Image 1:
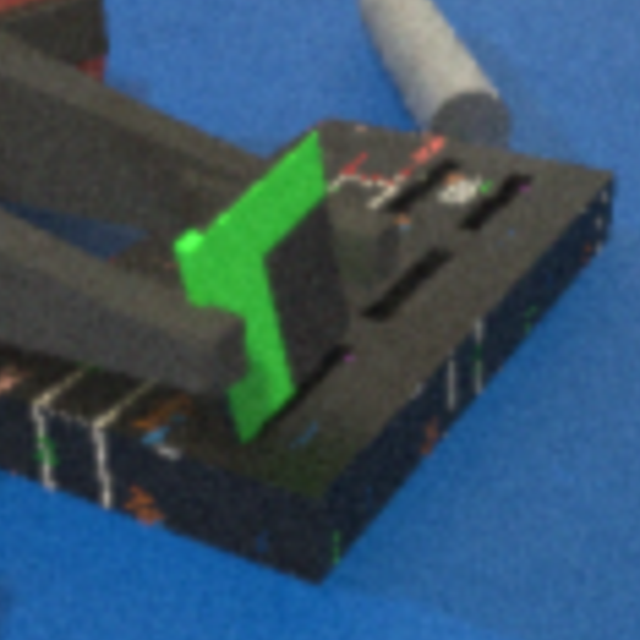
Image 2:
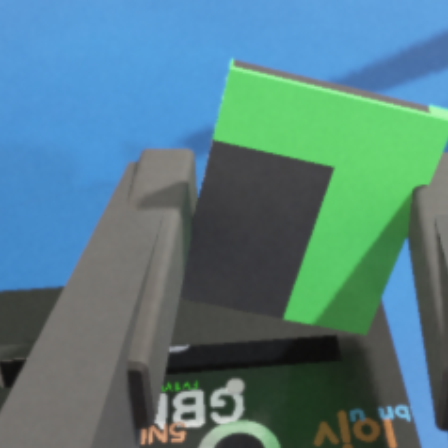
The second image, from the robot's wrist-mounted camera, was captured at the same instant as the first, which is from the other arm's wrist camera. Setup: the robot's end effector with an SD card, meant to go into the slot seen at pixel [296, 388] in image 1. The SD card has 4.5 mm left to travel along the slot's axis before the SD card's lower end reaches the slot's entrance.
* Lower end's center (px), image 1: (292, 382)
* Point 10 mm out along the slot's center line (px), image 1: (294, 325)
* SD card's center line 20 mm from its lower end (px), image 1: (266, 266)
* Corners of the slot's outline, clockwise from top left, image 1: (230, 433), (330, 341), (356, 348), (259, 442)
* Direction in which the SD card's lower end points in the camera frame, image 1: [0.13, 0.71, 0.69]
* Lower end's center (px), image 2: (271, 311)
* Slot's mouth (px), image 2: (233, 355)
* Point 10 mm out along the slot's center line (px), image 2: (230, 295)
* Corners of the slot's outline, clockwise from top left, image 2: (126, 350), (337, 334), (342, 360), (123, 378)
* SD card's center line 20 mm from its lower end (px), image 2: (314, 182)
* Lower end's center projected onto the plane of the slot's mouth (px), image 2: (272, 337)
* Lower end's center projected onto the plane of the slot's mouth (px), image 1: (293, 411)

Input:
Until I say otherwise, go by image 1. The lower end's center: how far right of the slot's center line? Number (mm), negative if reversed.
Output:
-0.5

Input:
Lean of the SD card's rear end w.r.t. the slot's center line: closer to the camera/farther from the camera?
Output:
Closer

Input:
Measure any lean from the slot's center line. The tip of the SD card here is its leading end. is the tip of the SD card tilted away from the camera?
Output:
yes

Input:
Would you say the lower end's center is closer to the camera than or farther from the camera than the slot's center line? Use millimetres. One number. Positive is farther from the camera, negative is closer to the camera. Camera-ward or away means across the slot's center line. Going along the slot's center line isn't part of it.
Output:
-5.5

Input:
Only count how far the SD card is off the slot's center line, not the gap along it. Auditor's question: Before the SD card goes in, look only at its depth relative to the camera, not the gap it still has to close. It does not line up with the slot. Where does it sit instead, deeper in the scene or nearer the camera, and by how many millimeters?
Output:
Nearer the camera, 5.5 mm

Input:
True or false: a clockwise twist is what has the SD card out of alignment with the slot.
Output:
True

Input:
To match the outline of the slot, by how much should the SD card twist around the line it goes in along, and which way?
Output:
Anticlockwise, 7°.

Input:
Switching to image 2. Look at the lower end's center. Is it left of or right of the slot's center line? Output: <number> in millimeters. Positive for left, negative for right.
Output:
-4.8

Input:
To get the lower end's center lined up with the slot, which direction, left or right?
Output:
Left

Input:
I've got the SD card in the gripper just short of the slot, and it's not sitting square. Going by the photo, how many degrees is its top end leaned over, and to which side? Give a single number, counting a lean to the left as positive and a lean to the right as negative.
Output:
-14°

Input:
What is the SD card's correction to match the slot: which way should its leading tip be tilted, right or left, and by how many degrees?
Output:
Right, 14 degrees
